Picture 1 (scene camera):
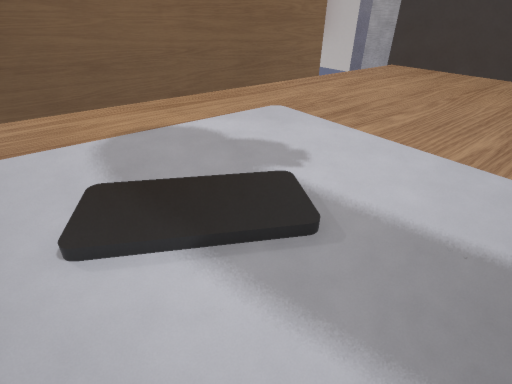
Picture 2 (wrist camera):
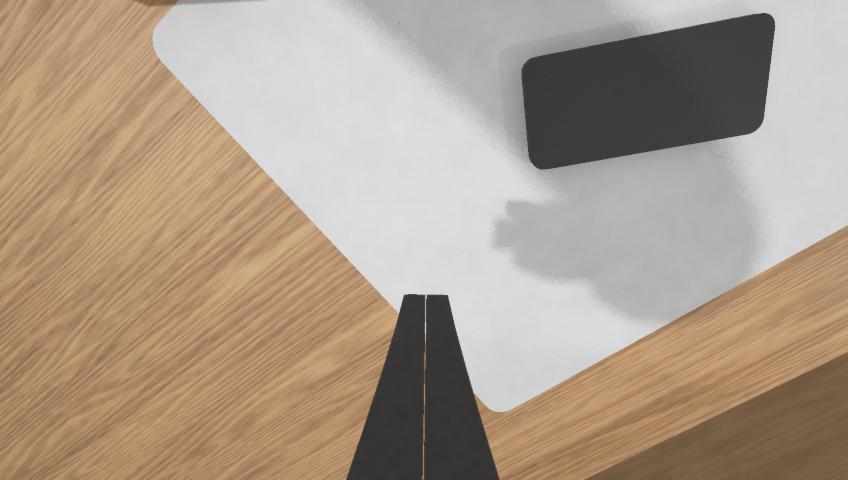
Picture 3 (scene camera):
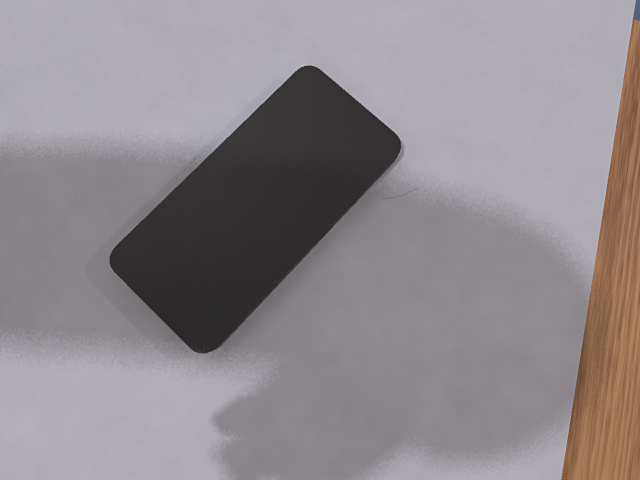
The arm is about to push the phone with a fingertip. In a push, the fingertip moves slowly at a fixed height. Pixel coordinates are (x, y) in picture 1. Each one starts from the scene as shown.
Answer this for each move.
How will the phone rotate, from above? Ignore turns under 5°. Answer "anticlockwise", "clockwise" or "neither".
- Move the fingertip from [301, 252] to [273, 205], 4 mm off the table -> anticlockwise
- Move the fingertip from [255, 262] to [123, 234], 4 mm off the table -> clockwise
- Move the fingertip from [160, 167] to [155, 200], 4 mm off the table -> anticlockwise
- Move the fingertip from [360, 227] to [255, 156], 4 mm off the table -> anticlockwise
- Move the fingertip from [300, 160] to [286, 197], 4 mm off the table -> clockwise
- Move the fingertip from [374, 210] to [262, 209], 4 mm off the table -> neither
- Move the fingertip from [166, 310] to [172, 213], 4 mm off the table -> clockwise
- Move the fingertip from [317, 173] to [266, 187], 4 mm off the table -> neither
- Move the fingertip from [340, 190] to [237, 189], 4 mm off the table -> anticlockwise
